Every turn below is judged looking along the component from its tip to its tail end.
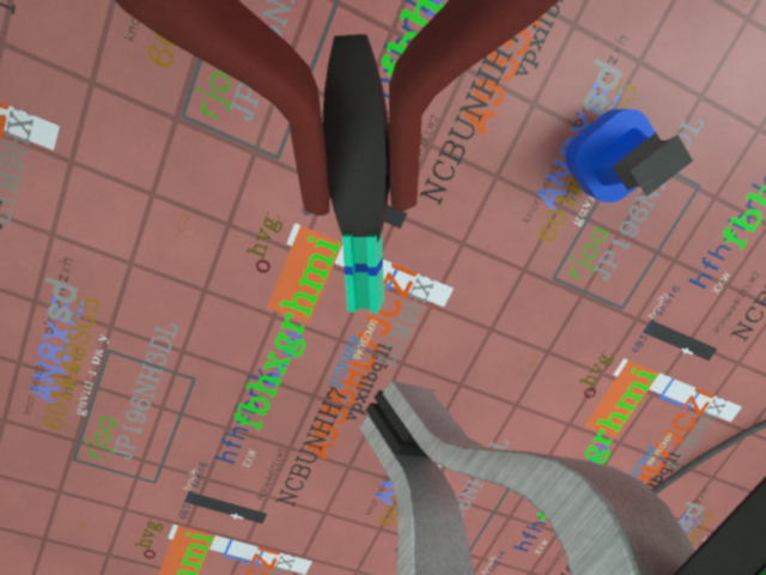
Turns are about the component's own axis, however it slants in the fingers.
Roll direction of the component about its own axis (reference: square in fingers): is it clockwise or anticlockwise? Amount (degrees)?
Anticlockwise, 14 deg
